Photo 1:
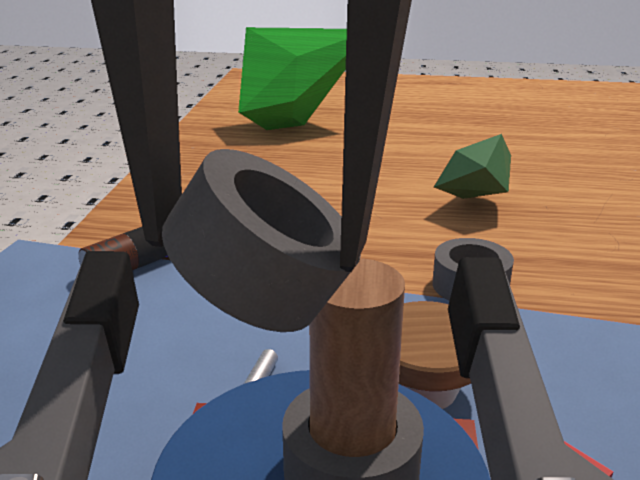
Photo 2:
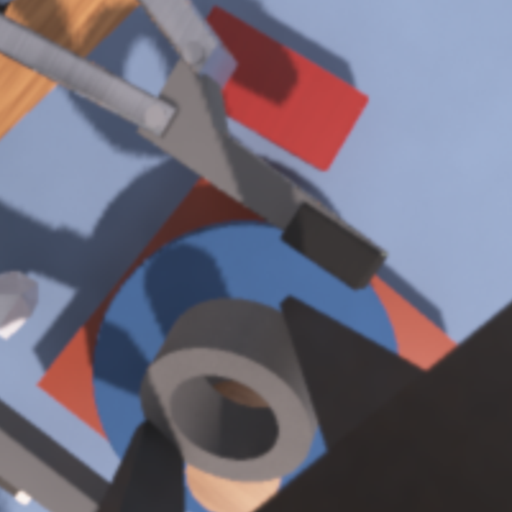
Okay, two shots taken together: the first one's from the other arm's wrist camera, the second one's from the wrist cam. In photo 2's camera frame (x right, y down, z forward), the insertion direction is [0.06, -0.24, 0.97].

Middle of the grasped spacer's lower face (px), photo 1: (241, 268)
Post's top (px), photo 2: (233, 472)
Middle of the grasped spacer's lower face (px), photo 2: (248, 366)
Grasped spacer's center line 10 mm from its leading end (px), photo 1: (268, 231)
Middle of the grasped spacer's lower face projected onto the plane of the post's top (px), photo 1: (244, 313)
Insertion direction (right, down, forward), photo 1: [0.00, 0.88, 0.47]
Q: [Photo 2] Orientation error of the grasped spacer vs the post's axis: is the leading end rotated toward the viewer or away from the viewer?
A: Toward
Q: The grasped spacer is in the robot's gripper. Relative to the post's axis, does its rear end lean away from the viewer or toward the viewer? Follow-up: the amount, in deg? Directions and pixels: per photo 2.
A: 28 degrees away
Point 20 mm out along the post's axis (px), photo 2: (233, 504)
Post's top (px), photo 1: (356, 281)
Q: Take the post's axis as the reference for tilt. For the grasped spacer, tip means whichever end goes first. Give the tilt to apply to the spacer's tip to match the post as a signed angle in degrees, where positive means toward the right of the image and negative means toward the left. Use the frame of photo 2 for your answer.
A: -19°
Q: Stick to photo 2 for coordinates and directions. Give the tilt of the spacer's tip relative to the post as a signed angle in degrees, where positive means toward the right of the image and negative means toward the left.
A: +19°
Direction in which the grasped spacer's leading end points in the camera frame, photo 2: [0.35, -0.65, 0.68]
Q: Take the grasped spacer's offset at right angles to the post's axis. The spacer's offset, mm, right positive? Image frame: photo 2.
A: 3.9 mm
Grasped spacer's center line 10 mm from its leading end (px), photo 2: (233, 398)
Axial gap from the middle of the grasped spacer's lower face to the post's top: 10.9 mm
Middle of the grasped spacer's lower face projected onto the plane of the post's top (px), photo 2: (247, 355)
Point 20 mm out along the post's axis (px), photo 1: (359, 200)
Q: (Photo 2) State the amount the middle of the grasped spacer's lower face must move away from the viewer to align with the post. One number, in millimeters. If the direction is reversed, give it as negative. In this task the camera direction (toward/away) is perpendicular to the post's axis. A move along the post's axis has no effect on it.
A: 26.7
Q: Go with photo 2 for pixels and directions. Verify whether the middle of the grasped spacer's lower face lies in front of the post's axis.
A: Yes
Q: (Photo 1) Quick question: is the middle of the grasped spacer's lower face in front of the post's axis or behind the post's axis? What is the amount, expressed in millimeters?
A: 12.0 mm in front
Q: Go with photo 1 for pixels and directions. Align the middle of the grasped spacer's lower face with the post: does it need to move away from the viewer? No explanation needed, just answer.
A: Yes
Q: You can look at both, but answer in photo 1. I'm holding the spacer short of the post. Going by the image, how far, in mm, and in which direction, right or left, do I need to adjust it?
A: 24.2 mm, right
